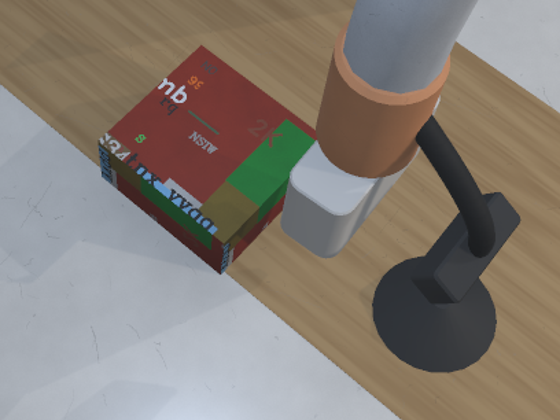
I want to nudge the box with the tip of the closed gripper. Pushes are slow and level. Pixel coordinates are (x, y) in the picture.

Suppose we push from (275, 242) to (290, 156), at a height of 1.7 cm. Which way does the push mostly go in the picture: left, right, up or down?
up

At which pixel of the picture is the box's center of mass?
(210, 158)

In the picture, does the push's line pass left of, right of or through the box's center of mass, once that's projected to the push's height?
Right of it

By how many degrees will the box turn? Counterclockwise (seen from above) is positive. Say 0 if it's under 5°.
21
